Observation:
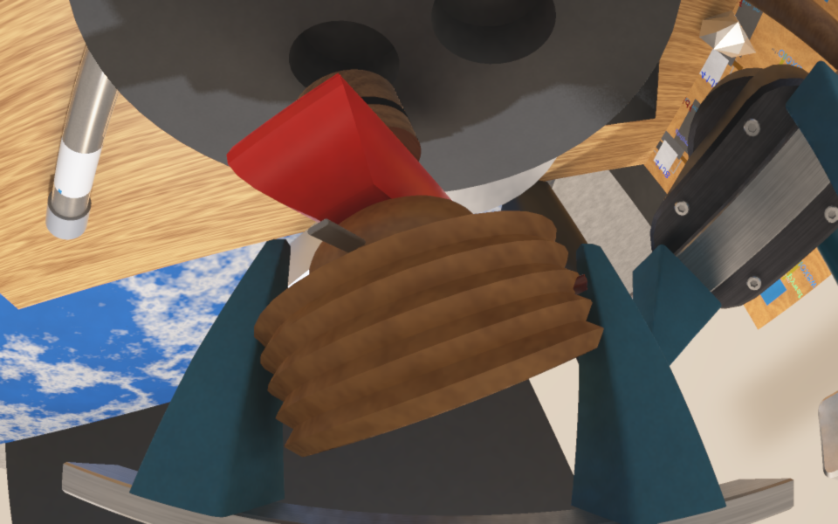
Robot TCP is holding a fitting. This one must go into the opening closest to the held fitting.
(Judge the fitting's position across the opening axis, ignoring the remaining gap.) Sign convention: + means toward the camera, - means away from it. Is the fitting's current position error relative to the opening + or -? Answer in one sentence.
The error is -.
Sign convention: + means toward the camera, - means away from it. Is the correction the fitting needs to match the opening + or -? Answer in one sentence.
The correction is +.
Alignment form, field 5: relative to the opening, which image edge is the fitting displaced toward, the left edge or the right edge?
Right edge
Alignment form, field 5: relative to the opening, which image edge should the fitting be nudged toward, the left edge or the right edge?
Left edge
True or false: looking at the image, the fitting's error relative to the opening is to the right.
True
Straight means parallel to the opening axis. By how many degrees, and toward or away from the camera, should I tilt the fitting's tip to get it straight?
6 degrees, toward the camera.
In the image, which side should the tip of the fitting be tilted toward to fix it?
Right
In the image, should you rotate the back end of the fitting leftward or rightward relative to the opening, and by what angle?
Leftward, 21°
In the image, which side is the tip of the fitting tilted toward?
Left
